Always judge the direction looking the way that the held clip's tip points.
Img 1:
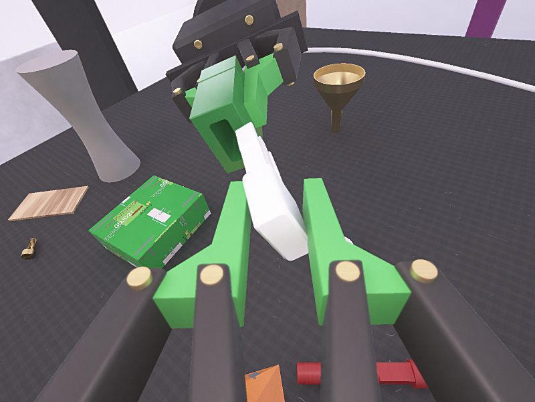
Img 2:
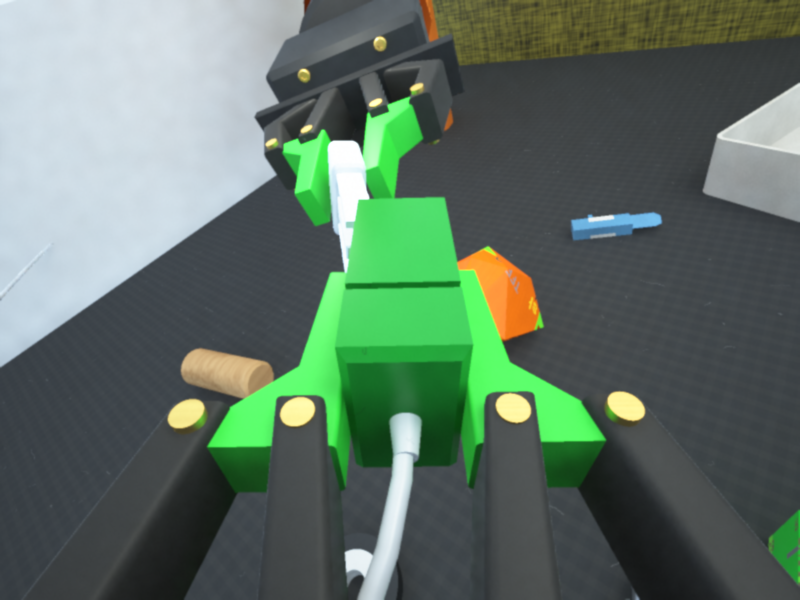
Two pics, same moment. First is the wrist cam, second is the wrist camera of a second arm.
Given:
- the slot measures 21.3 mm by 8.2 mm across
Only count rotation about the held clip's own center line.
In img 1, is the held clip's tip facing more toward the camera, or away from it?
away
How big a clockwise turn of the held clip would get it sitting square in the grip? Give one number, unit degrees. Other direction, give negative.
+24
